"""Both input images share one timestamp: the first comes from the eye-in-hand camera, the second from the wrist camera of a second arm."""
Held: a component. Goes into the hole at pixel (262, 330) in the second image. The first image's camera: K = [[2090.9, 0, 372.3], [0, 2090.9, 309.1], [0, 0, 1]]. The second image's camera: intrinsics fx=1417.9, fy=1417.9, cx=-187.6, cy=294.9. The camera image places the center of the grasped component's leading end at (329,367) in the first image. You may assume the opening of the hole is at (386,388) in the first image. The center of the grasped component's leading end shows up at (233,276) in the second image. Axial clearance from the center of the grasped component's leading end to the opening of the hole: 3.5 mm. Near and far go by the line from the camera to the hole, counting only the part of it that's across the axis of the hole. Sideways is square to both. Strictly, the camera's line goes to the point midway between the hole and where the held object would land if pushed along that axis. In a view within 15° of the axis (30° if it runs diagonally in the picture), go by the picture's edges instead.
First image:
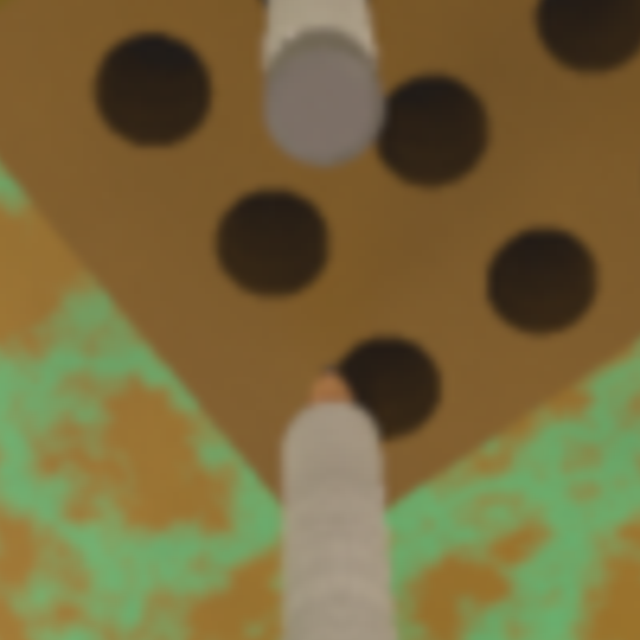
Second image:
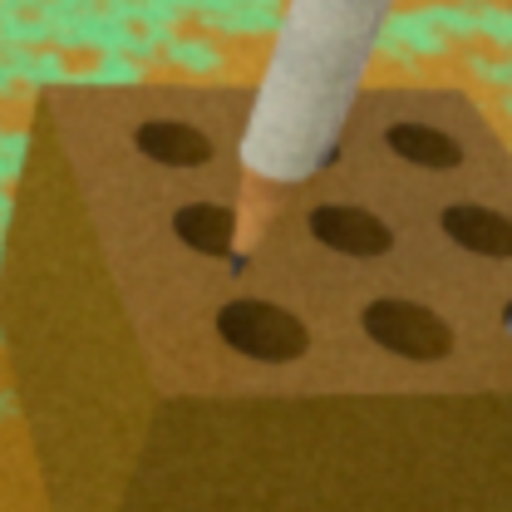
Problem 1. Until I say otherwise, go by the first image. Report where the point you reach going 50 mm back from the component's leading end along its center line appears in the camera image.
(337,590)
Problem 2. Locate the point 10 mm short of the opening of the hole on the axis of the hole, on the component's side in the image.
(390,424)
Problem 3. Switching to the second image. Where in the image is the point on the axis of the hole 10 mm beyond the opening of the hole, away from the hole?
(285,273)
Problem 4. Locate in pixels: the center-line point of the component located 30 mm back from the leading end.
(302,90)
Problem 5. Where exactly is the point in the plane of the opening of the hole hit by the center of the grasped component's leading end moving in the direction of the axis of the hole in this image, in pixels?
(226,295)
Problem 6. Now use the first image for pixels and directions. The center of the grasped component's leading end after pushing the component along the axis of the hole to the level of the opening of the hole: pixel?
(328,356)
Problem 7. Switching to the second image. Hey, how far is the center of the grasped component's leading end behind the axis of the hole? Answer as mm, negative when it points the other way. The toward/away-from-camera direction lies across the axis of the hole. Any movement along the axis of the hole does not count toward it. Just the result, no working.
4
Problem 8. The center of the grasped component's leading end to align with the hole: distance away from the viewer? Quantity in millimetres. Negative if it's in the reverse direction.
-4
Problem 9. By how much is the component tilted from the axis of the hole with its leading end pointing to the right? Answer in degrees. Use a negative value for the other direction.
0
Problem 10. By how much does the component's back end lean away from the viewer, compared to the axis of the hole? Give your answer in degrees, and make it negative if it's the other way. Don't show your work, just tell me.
-1
